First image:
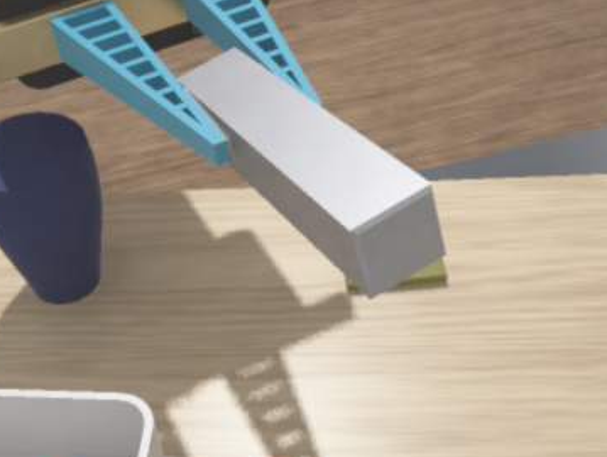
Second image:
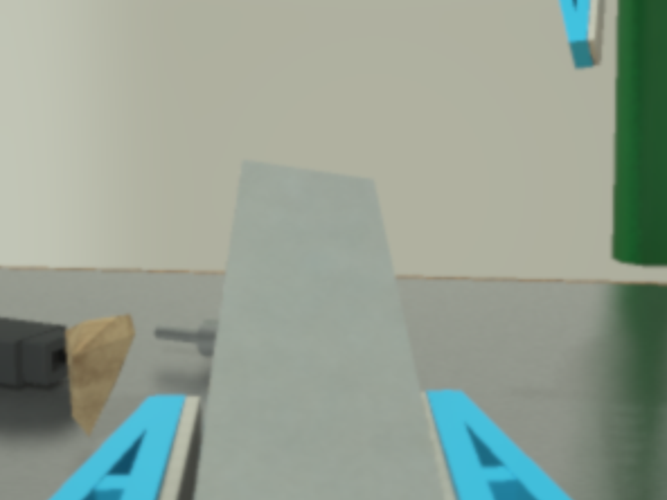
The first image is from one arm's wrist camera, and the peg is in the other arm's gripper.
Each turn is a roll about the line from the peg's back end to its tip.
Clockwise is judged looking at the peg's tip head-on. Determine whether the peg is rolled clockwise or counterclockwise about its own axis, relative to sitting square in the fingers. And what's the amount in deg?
counterclockwise, 10°

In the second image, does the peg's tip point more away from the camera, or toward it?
away

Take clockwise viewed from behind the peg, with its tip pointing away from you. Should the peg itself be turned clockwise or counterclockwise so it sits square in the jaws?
counterclockwise
